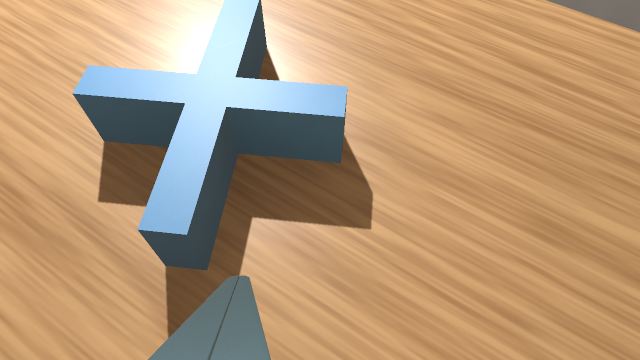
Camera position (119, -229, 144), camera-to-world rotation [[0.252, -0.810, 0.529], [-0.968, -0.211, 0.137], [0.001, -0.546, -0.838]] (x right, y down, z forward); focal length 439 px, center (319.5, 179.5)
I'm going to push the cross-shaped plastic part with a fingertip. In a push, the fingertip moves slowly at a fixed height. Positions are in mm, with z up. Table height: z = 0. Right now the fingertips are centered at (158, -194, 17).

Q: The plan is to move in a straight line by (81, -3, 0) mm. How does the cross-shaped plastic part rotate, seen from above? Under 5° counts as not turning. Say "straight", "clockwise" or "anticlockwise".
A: anticlockwise

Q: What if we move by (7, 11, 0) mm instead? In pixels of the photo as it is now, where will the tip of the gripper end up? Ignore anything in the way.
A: (213, 252)
